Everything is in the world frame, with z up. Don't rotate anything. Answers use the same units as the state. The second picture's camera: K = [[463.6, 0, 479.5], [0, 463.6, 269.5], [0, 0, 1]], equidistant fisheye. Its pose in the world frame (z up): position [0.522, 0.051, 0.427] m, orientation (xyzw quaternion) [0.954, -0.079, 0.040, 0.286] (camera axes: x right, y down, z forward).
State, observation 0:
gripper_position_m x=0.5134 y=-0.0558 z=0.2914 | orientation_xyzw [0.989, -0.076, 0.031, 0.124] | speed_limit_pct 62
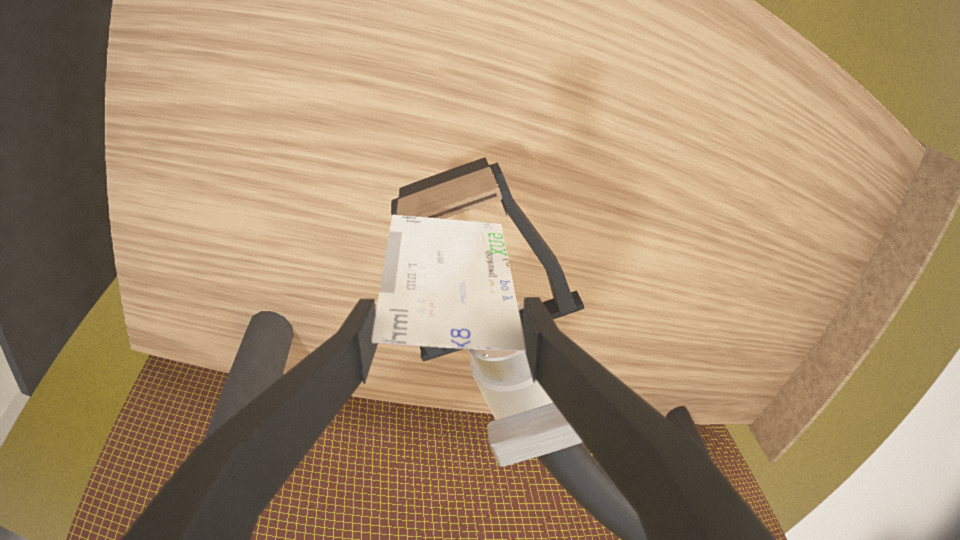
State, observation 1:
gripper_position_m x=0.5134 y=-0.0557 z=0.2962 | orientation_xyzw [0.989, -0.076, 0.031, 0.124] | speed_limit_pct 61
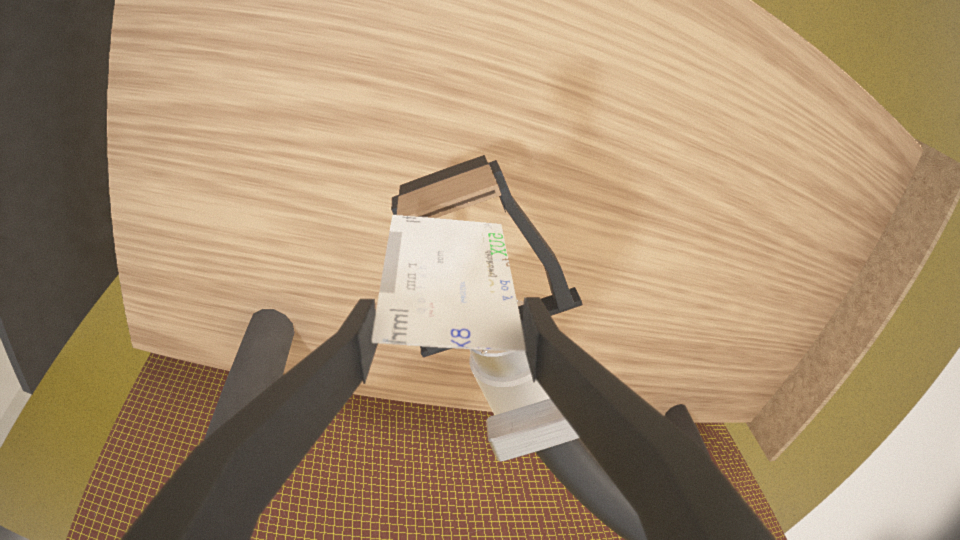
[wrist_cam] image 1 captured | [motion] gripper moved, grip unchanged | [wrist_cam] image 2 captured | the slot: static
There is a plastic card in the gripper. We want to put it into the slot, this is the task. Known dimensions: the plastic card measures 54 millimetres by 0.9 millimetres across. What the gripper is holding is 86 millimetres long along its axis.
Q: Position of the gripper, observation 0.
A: x=0.5134 y=-0.0558 z=0.2914
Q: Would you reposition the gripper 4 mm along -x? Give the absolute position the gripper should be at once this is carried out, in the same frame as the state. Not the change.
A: x=0.5094 y=-0.0557 z=0.2962
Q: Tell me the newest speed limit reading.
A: 61%
